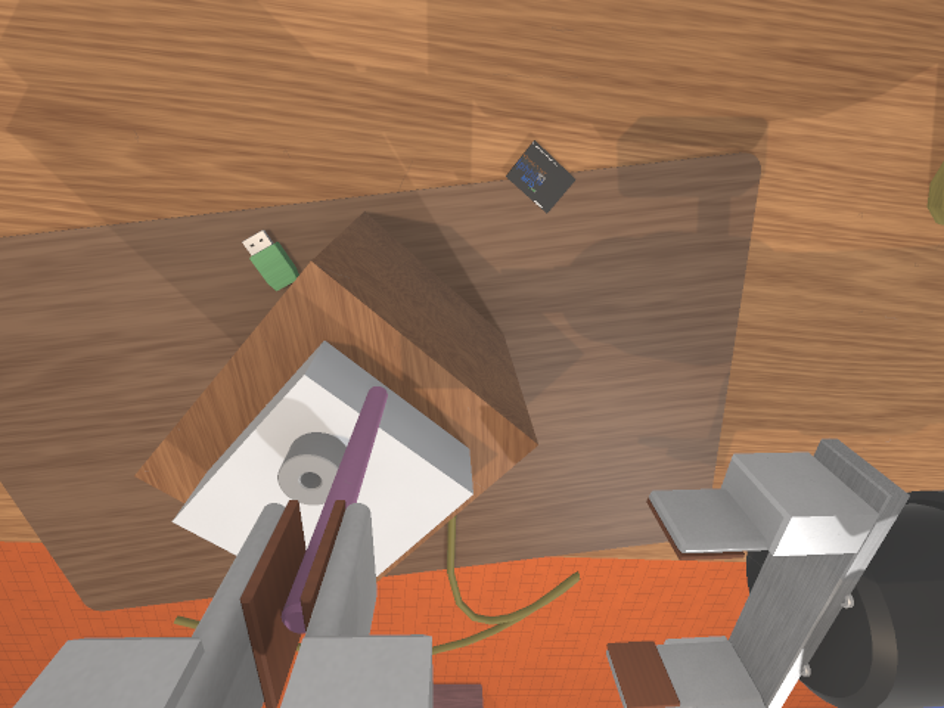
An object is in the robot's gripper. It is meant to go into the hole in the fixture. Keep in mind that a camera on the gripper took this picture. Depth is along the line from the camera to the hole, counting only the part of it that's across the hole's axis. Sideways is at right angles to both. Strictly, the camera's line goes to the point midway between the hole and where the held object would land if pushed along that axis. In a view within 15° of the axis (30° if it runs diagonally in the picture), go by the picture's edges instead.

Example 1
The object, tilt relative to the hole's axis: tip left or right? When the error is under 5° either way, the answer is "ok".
ok

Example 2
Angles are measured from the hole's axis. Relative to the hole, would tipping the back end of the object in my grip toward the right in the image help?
Yes

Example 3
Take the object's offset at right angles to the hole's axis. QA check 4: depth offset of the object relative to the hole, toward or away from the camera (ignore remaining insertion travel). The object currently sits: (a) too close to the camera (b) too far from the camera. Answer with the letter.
a

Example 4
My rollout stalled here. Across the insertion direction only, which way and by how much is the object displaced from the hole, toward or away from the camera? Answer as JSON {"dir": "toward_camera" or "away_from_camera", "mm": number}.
{"dir": "toward_camera", "mm": 37.5}

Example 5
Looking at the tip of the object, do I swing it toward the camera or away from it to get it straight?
Toward

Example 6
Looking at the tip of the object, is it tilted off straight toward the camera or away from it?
Away

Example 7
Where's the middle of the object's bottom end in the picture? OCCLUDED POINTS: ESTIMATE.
(378, 393)

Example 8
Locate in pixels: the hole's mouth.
(310, 481)

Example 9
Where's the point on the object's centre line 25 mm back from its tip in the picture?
(362, 440)

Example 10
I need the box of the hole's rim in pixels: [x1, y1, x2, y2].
[299, 473, 320, 489]

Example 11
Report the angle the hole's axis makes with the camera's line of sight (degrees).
42.4°

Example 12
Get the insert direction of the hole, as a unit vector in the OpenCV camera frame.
[-0.06, -0.42, 0.90]

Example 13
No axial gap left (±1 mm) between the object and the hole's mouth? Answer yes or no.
Yes

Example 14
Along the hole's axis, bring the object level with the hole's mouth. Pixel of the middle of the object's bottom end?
(378, 393)
